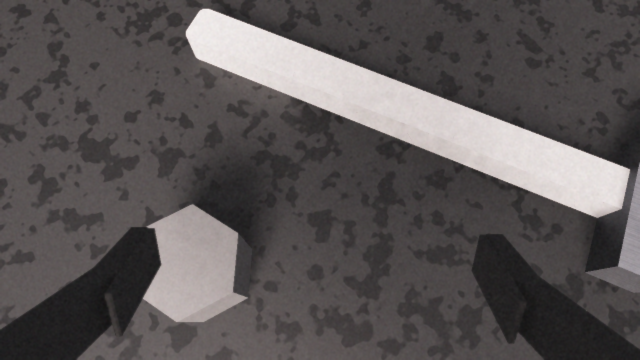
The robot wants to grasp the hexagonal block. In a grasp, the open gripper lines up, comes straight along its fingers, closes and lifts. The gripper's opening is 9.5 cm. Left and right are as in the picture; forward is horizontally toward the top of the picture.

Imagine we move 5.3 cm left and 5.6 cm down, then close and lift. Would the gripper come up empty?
No

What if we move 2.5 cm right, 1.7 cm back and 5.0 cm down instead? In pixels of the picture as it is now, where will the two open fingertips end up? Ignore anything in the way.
[261, 310] and [497, 314]

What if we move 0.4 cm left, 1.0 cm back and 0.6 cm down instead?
[149, 282] and [460, 288]
